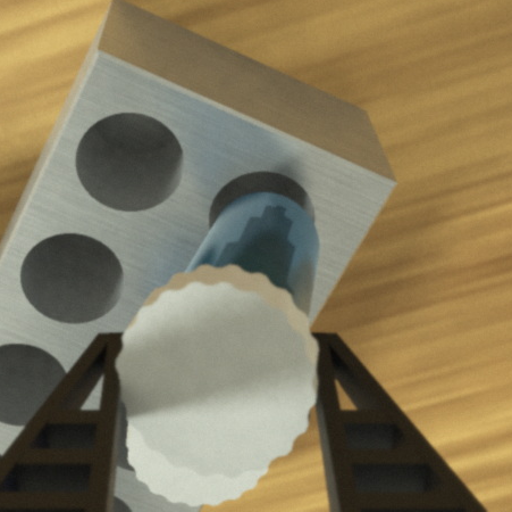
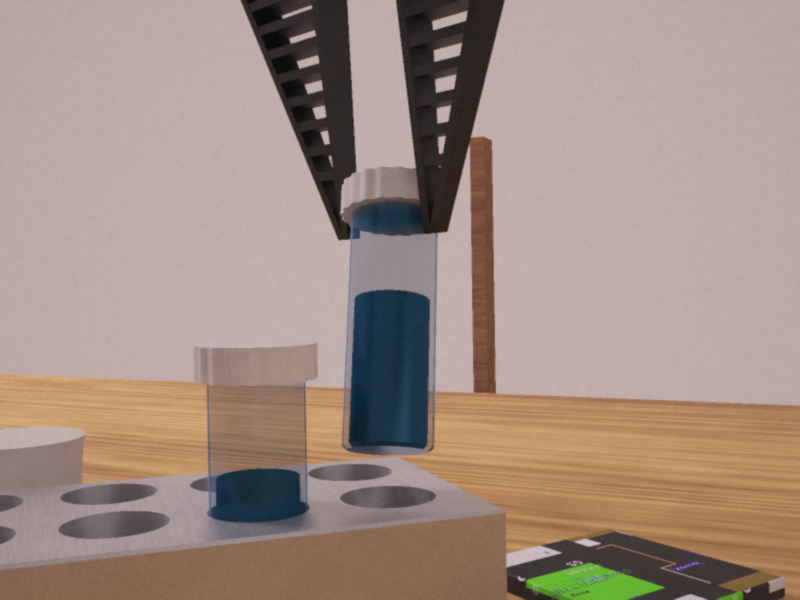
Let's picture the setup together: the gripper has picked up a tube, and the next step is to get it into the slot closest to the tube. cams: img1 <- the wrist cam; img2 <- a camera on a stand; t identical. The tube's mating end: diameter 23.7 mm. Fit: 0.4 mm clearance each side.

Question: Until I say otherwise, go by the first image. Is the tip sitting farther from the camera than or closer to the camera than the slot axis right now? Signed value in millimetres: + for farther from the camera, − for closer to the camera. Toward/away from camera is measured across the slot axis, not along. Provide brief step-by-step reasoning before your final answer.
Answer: The first image: tip at (265,244), slot at (261,219)
The second image: tip at (387,451), slot at (388,496)
Let g be the gap along the axis, d the offset away from the first image's camera, and s the offset to the right in the first image
s ≈ 0.1 mm
In the first image it looks 5.4 mm out along the axis: 0.48 g + 0.88 d = 5.4
In the second image it looks 11.3 mm out along the axis: 0.97 g - 0.18 d - 0.14 s = 11.3
Solving: g = 11.6 mm, d = -0.2 mm
Final answer: -0.2

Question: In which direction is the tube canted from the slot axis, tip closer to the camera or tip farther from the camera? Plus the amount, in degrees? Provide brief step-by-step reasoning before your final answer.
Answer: Tip at (265,244)
50 mm back along its center line: (234,326)
If it were straight, that would be at (284,393)
The difference has a component of 64.1 px closer to the camera
At about 5.01 px/mm, that's 64.1 / 5.01 = 12.8 mm
Its back end leans asin(12.8 / 50) = 15° that way, so its tip points farther from the camera
Final answer: 15 degrees farther

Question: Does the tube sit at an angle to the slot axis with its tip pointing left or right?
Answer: right

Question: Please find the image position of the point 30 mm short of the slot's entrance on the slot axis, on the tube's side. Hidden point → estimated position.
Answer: (271,291)

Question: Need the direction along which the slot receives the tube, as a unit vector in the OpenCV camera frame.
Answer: [0.00, -0.34, 0.94]

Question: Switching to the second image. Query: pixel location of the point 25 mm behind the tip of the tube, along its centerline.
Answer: (390,354)

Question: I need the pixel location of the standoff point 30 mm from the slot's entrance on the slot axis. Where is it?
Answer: (386,378)

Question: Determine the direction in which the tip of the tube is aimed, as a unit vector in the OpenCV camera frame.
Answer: [-0.03, 0.96, -0.27]

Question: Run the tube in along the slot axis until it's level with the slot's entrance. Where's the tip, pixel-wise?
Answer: (388,496)

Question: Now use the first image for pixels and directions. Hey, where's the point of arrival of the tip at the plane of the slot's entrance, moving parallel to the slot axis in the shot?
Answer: (262,219)

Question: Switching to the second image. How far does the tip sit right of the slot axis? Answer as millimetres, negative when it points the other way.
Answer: +0.1

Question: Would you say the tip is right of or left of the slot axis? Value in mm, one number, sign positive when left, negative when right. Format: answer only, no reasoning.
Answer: -0.1

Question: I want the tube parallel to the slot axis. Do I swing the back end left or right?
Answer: left

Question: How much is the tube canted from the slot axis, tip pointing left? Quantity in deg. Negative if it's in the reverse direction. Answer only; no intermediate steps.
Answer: +3
